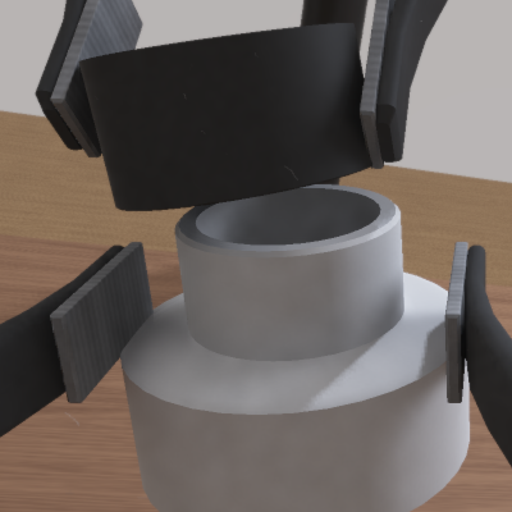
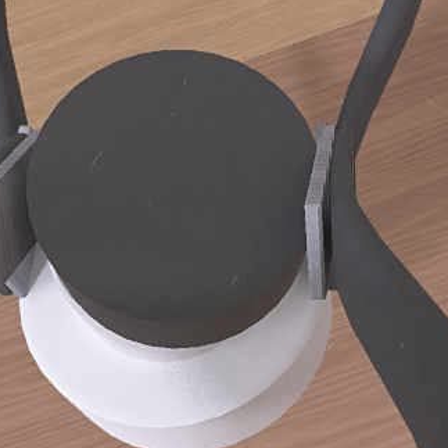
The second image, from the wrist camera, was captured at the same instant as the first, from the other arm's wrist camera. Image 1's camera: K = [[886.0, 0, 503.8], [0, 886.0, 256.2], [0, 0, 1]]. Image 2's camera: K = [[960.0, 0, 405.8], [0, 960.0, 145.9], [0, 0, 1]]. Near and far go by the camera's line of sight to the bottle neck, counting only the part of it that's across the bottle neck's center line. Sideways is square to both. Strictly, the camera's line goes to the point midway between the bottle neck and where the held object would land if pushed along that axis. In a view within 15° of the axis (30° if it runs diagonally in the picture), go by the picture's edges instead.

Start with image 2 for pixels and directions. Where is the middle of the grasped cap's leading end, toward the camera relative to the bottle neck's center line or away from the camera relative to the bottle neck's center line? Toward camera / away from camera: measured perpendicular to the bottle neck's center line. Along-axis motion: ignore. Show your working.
Image 2: leading end at (183, 222), bottle neck at (153, 229)
Image 1: leading end at (251, 181), bottle neck at (290, 213)
Let g be the gap along the axis, d the offset away from image 2's camera, and s the offset to the right in image 2
s ≈ 5.4 mm
In image 2 it looks -1.2 mm out along the axis: 0.45 g + 0.89 d - 0.03 s = -1.2
In image 1 it looks 6.2 mm out along the axis: 0.95 g - 0.3 d - 0.07 s = 6.2
Solving: g = 5.7 mm, d = -4.0 mm
=> toward

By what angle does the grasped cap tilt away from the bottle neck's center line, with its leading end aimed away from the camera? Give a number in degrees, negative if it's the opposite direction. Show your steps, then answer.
If it were straight, the grasped cap would be seen about 27° from end-on
It's seen about 17° from end-on
Its back end leans 27 - 17 = 10° toward the camera, so its leading end points away from the camera
=> 10

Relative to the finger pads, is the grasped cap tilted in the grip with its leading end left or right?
left

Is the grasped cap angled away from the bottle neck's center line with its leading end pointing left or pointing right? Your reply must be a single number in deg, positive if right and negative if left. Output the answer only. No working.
-4
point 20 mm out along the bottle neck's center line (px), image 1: (279, 103)
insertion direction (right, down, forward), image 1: [0.00, 0.93, 0.36]
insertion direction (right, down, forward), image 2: [-0.03, 0.48, 0.88]
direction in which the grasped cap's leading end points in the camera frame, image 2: [-0.18, 0.36, 0.92]
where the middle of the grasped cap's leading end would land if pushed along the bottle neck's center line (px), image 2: (189, 234)
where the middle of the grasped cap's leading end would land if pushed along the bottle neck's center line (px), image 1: (254, 211)
